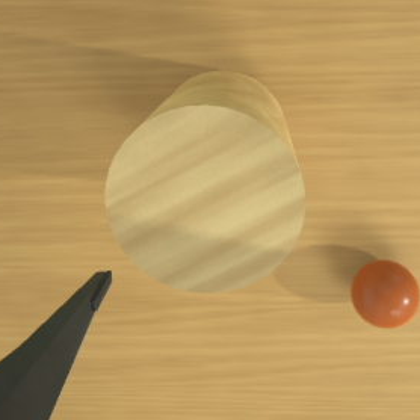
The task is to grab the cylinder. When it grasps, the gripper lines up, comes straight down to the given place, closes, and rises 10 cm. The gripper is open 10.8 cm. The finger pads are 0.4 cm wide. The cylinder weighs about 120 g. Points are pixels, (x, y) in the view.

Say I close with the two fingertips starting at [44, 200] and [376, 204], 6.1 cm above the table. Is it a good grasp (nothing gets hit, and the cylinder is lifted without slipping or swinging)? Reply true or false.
true
